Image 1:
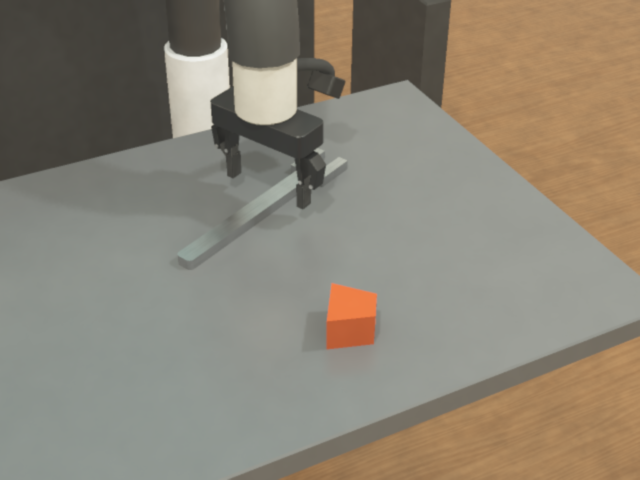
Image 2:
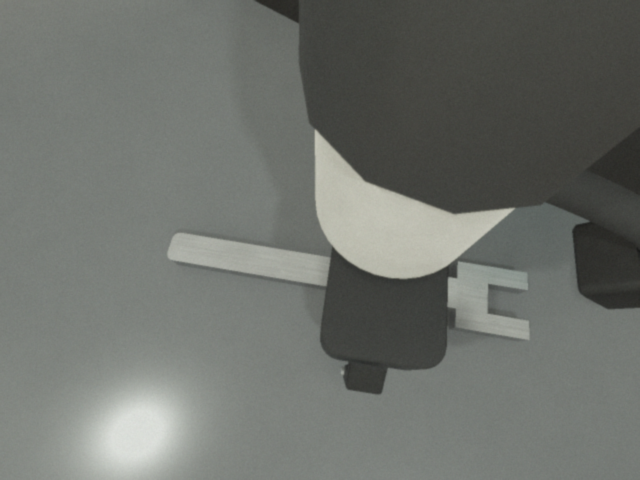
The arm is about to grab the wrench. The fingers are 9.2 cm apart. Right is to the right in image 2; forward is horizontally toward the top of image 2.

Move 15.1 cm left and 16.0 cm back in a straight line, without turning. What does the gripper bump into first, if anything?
The trapezoidal plastic block
